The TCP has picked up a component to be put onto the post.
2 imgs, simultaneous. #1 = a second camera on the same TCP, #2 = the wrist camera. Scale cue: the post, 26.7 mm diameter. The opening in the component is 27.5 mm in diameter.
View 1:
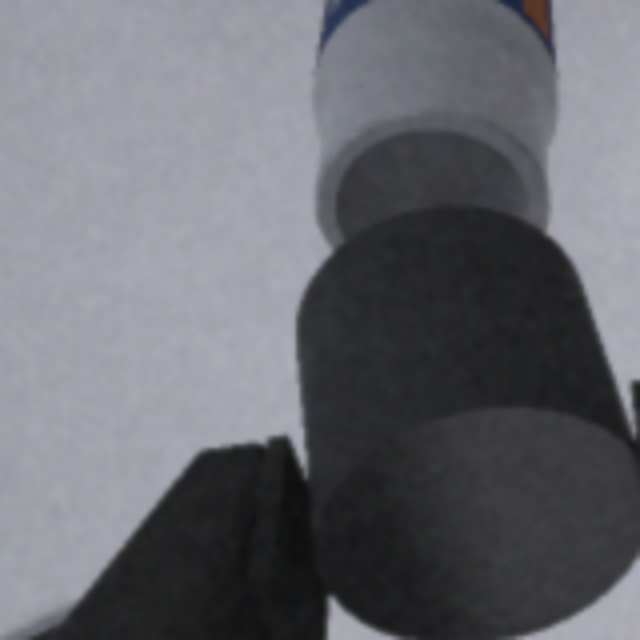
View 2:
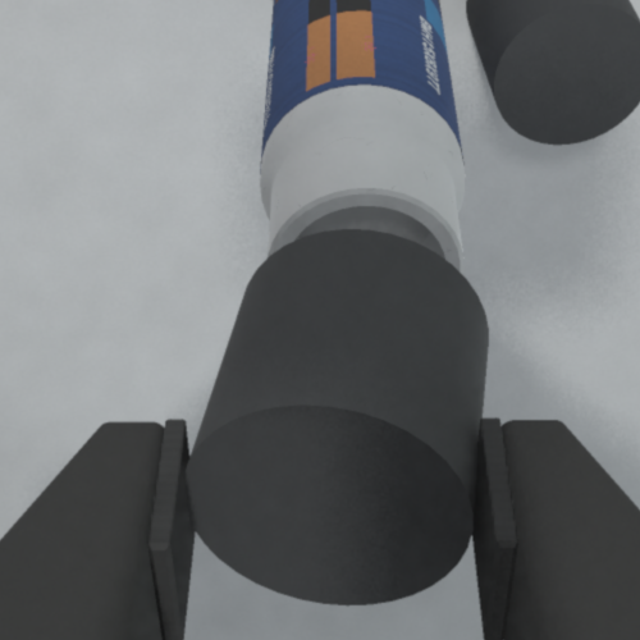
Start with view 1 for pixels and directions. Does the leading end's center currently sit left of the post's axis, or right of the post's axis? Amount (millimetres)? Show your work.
Leading end at (442, 325), post at (432, 211)
Gap along the axis ≈ 16.0 mm
Pushed straight on, it lands at (444, 233)
Its miss has a component of 12.2 px right
Scale that way ≈ 8.84 px/mm
Offset = 12.2 / 8.84 = 1.4 mm
Answer: Right, 1.4 mm
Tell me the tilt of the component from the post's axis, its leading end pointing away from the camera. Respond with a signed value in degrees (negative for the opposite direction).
2
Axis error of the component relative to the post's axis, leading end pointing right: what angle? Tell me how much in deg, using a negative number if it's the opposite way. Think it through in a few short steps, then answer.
Leading end at (442, 325)
30 mm back along its center line: (486, 532)
If it were straight, that would be at (437, 542)
The difference has a component of 48.9 px right
At about 11.07 px/mm, that's 48.9 / 11.07 = 4.4 mm
Its tail end leans asin(4.4 / 30) = 8° that way, so its leading end points left
Answer: -8
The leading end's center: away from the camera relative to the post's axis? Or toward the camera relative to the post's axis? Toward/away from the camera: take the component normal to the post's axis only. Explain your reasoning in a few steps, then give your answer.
View 1: leading end at (442, 325), post at (432, 211)
View 2: leading end at (364, 330), post at (365, 273)
Let g be the gap along the axis, d the offset away from view 1's camera, and s the offset to the right in view 1
s ≈ 1.4 mm
In view 1 it looks 12.0 mm out along the axis: 0.6 g + 0.8 d - 0.01 s = 12.0
In view 2 it looks 7.1 mm out along the axis: 0.61 g - 0.76 d - 0.23 s = 7.1
Solving: g = 16.0 mm, d = 3.0 mm
Answer: Away
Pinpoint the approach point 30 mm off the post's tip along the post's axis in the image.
(426, 395)
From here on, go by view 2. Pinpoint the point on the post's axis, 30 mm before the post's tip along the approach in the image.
(371, 429)
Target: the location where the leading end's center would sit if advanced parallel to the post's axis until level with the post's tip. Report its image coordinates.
(361, 253)
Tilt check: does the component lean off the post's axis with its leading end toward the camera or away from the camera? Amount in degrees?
Away, 1 degree
